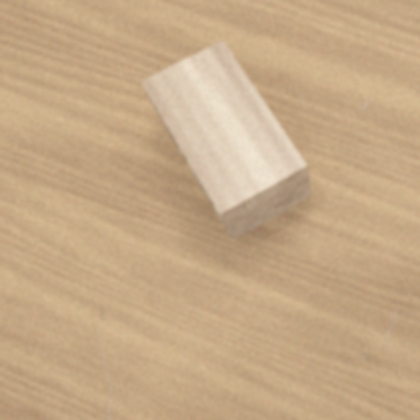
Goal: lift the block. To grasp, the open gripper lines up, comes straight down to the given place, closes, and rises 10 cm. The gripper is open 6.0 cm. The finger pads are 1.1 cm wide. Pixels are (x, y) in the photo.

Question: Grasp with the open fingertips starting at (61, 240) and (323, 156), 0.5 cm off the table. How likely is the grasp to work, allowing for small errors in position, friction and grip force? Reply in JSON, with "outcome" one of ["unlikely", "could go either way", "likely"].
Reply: {"outcome": "likely"}
